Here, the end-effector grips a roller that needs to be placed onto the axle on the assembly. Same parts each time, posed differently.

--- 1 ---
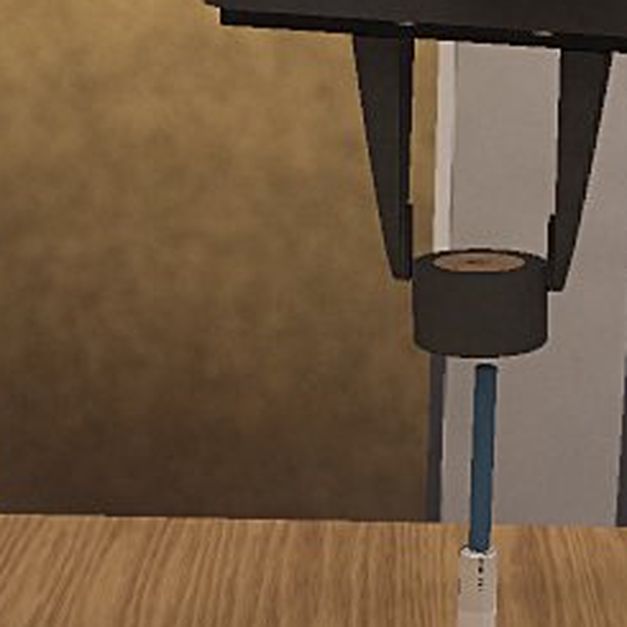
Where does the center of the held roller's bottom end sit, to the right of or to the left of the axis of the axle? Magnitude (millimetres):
Left, 1.7 mm
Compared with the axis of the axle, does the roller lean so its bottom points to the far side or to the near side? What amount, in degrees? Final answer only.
0 degrees
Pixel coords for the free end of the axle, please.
(486, 365)
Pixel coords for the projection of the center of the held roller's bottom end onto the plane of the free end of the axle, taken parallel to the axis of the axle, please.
(479, 365)
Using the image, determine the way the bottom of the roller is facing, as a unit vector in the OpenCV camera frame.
[-0.02, 0.94, 0.35]

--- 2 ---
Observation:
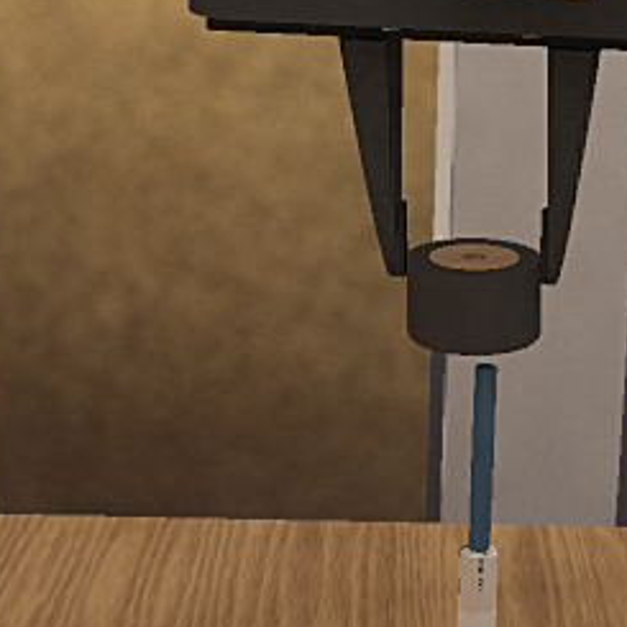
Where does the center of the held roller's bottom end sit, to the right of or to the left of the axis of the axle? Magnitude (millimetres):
Left, 3.5 mm
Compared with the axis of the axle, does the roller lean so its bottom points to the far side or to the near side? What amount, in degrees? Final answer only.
Far side, 4 degrees
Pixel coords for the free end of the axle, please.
(486, 365)
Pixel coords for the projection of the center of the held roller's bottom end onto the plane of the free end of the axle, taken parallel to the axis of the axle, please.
(473, 361)
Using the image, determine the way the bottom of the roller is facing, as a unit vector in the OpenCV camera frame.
[-0.04, 0.90, 0.43]

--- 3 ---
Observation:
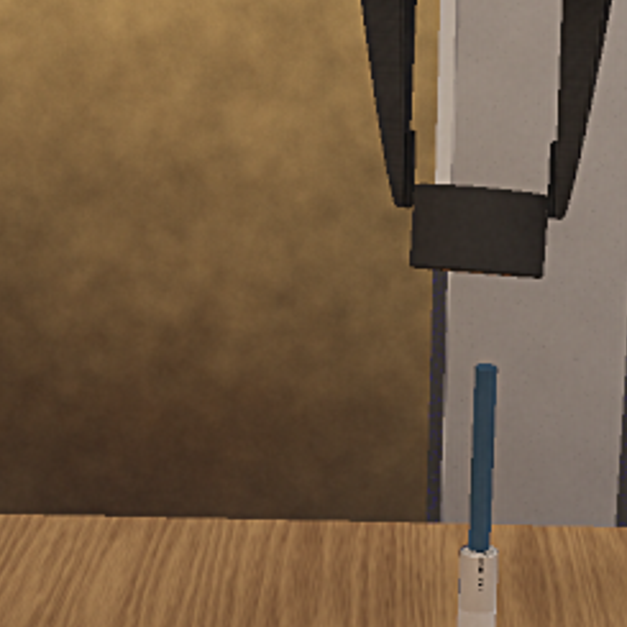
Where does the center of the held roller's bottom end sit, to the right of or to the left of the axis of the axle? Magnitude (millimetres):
Left, 3.5 mm
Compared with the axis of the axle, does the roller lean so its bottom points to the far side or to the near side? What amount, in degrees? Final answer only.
Near side, 13 degrees
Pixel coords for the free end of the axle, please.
(486, 365)
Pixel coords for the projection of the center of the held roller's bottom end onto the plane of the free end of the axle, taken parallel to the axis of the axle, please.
(473, 361)
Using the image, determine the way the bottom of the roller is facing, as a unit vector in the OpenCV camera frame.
[-0.08, 0.99, 0.13]

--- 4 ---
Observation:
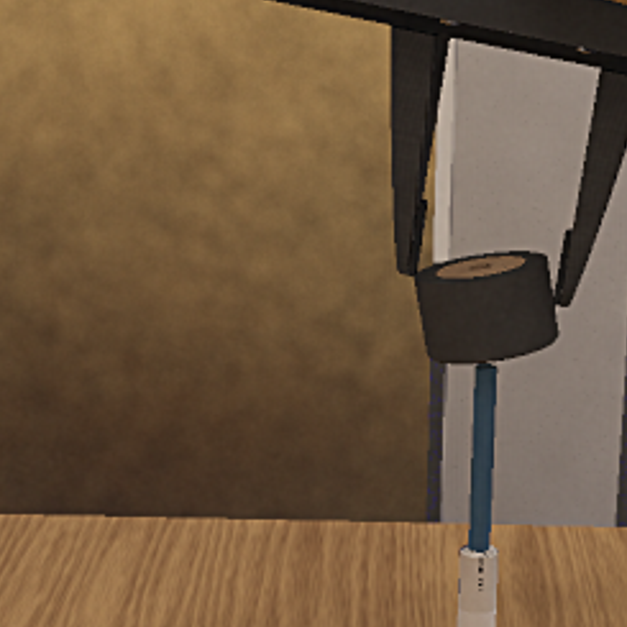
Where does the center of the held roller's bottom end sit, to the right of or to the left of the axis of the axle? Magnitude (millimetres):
Right, 1.8 mm
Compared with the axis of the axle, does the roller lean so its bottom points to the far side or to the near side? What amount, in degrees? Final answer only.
Near side, 1 degree
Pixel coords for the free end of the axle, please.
(486, 365)
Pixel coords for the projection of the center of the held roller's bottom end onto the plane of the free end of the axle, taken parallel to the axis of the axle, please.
(492, 366)
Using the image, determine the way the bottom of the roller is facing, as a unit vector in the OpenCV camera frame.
[0.13, 0.93, 0.35]

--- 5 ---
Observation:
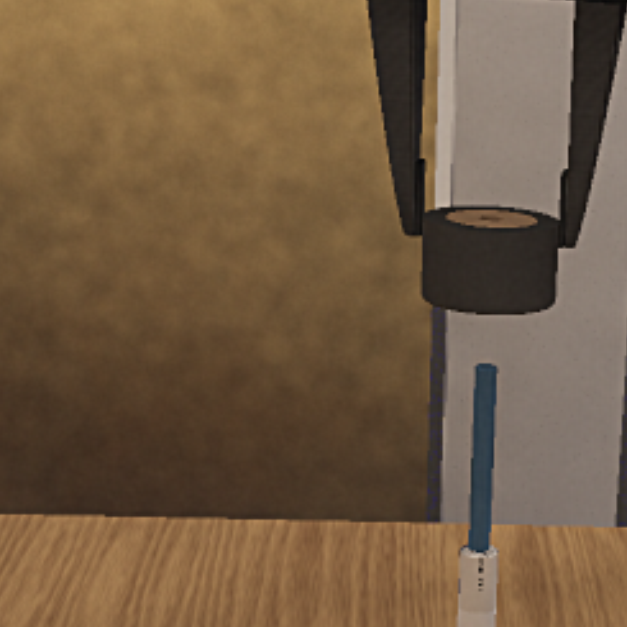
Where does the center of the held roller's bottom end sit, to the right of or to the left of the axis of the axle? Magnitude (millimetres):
0.0 mm
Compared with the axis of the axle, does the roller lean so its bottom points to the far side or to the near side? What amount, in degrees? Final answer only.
0 degrees
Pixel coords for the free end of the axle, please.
(486, 365)
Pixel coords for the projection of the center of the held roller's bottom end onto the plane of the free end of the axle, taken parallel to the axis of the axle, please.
(486, 365)
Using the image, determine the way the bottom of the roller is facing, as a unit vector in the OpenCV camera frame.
[-0.07, 0.93, 0.35]

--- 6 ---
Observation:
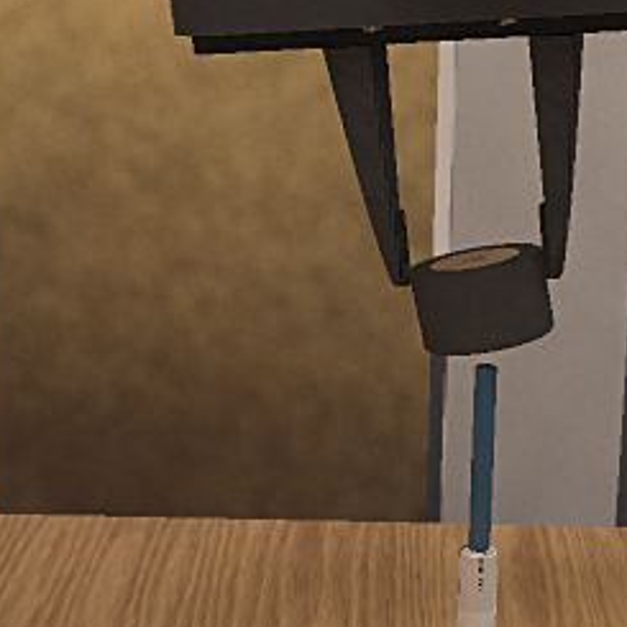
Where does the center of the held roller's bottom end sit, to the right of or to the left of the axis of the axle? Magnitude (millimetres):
Right, 0.7 mm
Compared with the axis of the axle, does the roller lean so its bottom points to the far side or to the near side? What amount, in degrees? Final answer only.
Near side, 2 degrees
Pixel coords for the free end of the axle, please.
(486, 365)
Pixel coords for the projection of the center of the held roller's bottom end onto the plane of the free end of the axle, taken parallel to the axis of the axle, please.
(488, 362)
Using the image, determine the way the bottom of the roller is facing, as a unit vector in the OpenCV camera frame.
[0.15, 0.93, 0.34]

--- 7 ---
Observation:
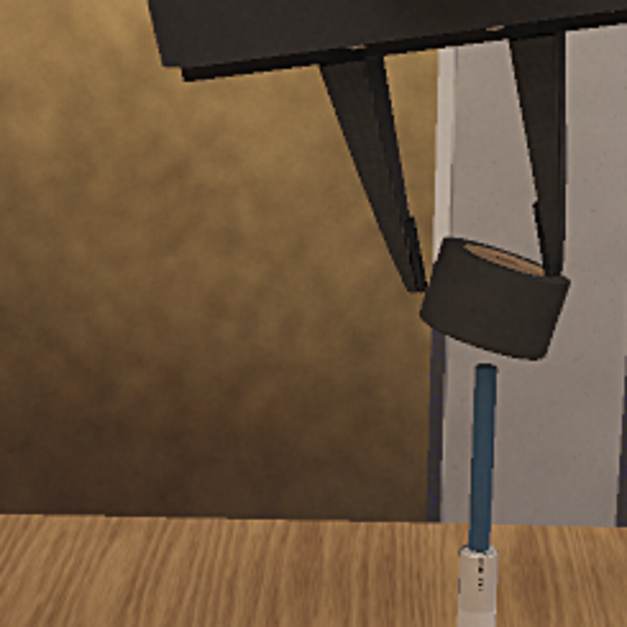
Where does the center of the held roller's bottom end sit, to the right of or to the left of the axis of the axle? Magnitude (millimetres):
Left, 1.4 mm
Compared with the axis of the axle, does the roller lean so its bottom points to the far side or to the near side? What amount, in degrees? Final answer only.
Near side, 4 degrees
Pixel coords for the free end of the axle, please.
(486, 365)
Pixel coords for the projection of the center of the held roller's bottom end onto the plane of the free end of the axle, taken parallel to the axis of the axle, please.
(480, 364)
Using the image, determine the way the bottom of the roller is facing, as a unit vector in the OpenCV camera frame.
[-0.33, 0.91, 0.26]

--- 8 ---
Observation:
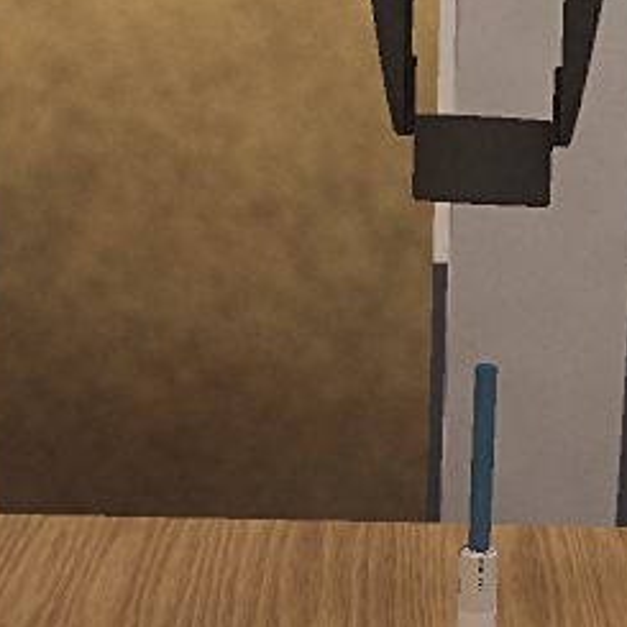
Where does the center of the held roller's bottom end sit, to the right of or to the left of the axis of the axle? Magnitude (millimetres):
Left, 2.9 mm
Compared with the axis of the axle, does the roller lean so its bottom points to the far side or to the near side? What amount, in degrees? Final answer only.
Near side, 9 degrees
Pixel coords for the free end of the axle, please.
(486, 365)
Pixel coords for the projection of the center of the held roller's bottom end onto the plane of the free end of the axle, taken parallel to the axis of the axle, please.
(475, 367)
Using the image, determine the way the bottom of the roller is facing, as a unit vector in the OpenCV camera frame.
[-0.05, 0.98, 0.20]
